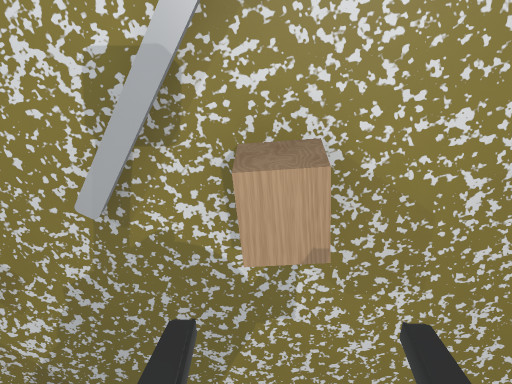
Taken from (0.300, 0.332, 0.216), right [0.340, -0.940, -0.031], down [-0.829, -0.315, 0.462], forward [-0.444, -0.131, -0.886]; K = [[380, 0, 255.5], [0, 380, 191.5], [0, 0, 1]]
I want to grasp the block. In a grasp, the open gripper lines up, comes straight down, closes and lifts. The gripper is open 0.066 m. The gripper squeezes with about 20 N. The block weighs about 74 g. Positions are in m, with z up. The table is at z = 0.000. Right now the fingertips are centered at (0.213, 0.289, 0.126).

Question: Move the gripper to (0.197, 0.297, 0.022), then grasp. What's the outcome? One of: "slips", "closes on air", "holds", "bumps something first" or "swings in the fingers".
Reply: bumps something first
